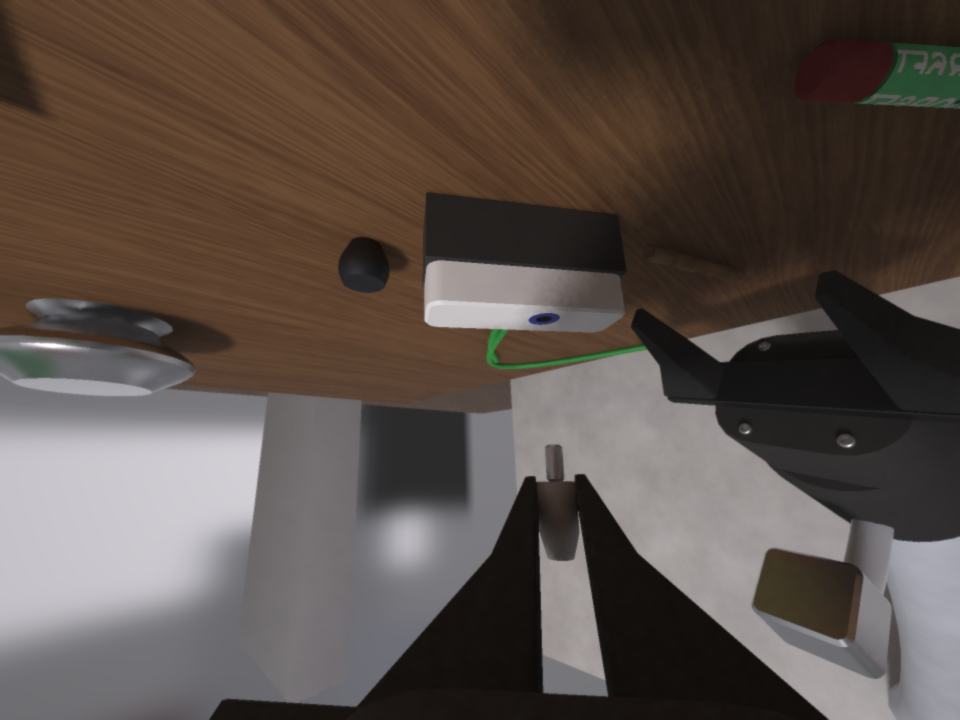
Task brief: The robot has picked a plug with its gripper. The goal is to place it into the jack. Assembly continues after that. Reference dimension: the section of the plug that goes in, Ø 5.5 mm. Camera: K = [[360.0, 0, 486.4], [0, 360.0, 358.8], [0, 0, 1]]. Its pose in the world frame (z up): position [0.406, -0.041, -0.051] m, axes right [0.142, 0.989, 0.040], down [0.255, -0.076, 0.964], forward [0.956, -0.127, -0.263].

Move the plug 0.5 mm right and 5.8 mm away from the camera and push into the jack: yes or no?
No. Tilt the plug's tail end 3° away from the camera, pivoting on its tip. Then make that move, and slide it straight in.
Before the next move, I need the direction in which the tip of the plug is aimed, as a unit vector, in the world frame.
[0.04, 0.02, -1.00]
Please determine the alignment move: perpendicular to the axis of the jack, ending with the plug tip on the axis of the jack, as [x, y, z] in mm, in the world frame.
[5.8, 0.8, 0.0]
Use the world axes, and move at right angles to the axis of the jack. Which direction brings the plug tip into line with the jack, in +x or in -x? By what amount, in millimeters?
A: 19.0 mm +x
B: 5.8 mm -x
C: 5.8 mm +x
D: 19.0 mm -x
C
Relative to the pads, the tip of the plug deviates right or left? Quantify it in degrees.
2° right
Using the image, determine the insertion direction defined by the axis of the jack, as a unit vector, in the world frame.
[0.00, 0.00, -1.00]
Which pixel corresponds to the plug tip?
(553, 444)
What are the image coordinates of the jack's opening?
(544, 319)
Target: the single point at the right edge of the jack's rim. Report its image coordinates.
(552, 318)
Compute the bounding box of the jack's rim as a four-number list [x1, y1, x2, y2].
[536, 316, 552, 321]
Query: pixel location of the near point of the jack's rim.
(543, 316)
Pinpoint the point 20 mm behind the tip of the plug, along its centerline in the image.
(557, 513)
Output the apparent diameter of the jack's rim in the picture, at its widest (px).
16
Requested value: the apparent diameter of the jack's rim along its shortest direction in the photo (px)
6
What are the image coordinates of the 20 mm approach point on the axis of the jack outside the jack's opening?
(548, 372)
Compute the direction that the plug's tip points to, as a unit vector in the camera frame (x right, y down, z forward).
[-0.01, -0.95, 0.30]
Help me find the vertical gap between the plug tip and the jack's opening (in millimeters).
44.8
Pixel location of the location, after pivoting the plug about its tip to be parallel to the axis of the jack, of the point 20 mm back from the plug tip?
(559, 512)
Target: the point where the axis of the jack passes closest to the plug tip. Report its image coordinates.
(555, 445)
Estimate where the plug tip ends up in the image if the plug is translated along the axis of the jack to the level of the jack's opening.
(541, 313)
